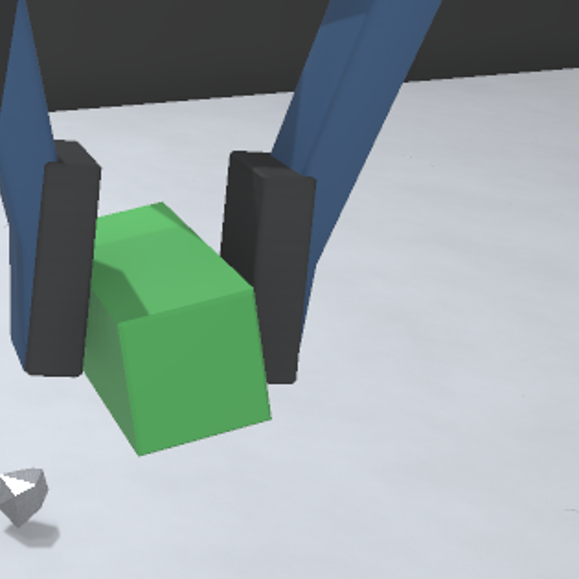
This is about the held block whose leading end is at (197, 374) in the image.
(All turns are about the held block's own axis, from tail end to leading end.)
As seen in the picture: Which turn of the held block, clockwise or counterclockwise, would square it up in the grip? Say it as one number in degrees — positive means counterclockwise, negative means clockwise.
-15.1

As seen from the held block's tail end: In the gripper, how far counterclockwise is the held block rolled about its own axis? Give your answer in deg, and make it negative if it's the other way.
-15.1

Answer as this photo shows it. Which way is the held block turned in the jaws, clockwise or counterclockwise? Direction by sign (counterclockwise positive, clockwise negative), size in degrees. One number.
+15.1

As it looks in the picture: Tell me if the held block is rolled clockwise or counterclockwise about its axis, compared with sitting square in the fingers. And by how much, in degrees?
Counterclockwise, 15.1°
